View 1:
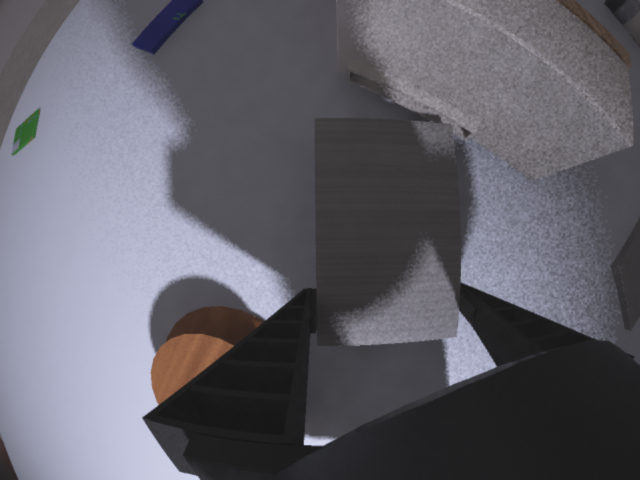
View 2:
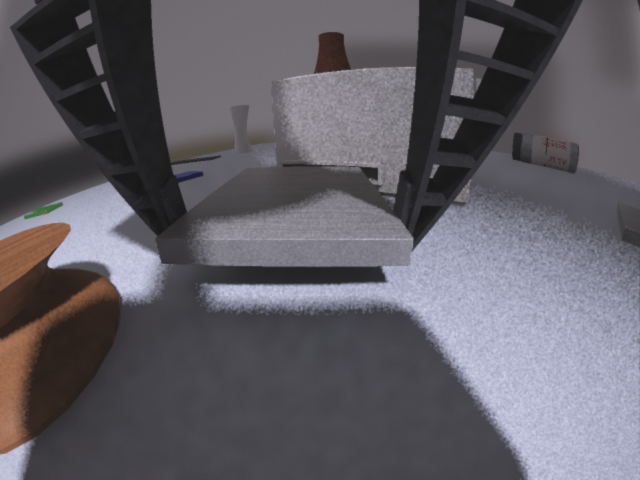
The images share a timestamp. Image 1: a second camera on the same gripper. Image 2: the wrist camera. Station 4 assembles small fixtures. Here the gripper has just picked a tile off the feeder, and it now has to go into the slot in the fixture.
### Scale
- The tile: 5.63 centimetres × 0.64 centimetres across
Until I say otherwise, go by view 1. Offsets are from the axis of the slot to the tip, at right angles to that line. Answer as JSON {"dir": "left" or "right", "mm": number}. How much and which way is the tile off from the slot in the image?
{"dir": "left", "mm": 6.0}
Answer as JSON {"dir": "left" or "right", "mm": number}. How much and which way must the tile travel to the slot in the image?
{"dir": "right", "mm": 6.0}
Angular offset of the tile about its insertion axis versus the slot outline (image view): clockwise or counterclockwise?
clockwise
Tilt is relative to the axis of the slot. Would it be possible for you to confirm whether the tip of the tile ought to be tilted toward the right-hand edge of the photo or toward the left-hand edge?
It ought to be tilted toward the right-hand edge.
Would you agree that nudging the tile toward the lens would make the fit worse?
Yes
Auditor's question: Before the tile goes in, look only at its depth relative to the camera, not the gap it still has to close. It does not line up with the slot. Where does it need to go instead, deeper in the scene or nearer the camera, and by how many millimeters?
Deeper in the scene, 1.5 mm
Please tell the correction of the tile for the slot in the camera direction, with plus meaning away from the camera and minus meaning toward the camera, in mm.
+1.5 mm
